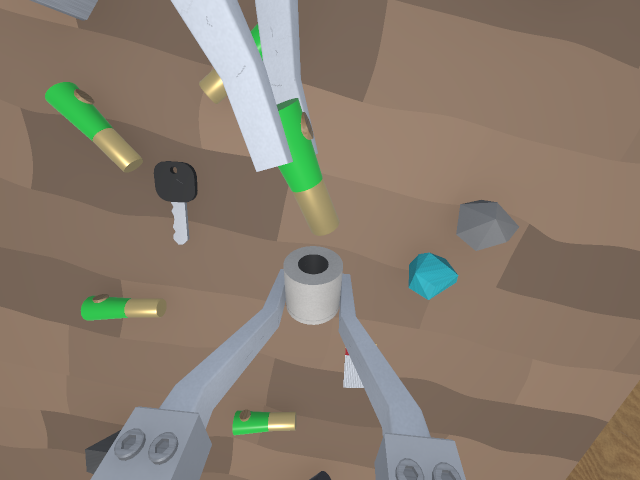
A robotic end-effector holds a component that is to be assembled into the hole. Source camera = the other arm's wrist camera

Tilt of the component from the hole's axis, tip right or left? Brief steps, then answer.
Tip at [325, 226]
30 mm back along its center line: [294, 154]
If it were straight, that would be at [328, 148]
The difference has a component of 34.3 px left
At about 3.07 px/mm, that's 34.3 / 3.07 = 11.2 mm
Its tail end leans asin(11.2 / 30) = 22° that way, so its tip points right
Answer: right

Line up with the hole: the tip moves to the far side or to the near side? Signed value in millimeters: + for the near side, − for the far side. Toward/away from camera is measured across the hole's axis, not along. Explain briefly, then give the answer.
Tip at [325, 226], hole at [313, 263]
Gap along the axis ≈ 15.8 mm
Pushed straight in, it lands at [324, 258]
Its miss has a component of 5.9 px to the far side
Scale that way ≈ 1.54 px/mm
Offset = 5.9 / 1.54 = 3.8 mm
Answer: 3.8

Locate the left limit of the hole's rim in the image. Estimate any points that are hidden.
[297, 263]

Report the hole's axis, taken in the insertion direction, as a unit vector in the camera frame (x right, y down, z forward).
[-0.02, 0.82, 0.58]

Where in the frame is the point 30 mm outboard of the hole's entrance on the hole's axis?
[314, 197]

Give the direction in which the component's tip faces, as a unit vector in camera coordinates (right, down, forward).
[0.35, 0.76, 0.55]

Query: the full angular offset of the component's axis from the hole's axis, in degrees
22°
